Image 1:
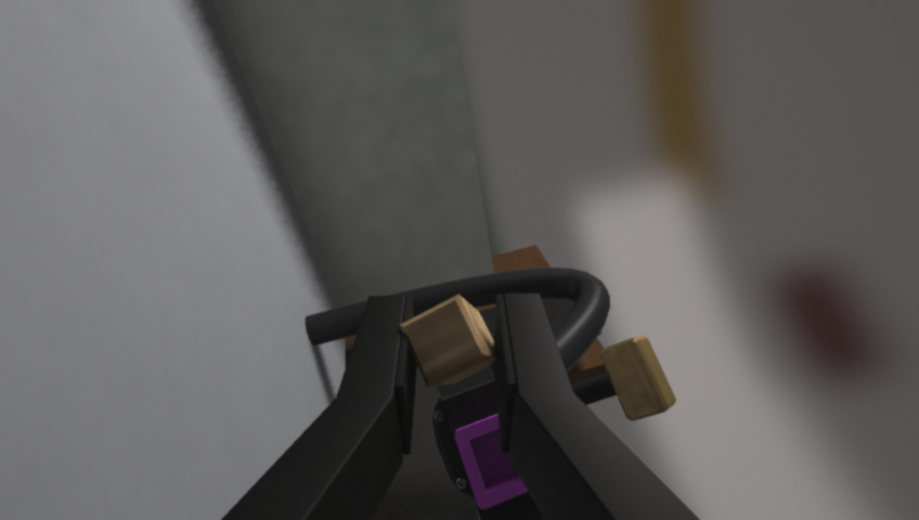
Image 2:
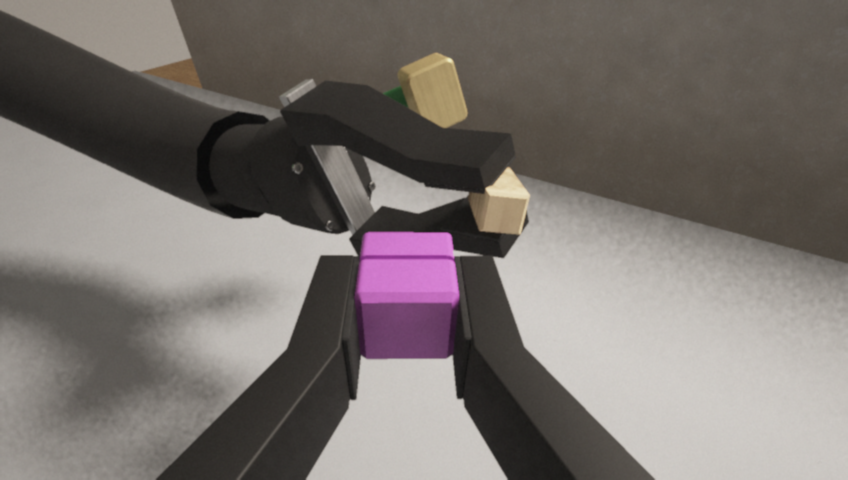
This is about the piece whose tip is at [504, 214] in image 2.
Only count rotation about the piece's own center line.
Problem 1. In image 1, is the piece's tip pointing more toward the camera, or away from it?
Away
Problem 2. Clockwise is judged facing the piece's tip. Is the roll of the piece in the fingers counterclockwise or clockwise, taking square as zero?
Clockwise
